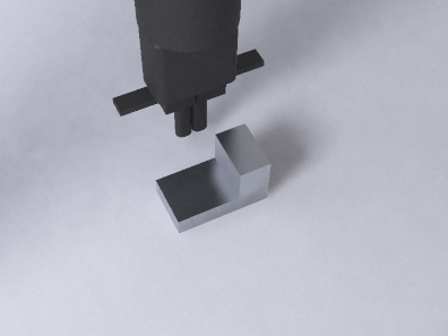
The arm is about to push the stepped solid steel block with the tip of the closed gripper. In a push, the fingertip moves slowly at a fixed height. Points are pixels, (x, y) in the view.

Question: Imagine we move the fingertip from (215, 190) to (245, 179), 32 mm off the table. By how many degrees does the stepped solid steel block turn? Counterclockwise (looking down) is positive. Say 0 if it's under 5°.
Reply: 27
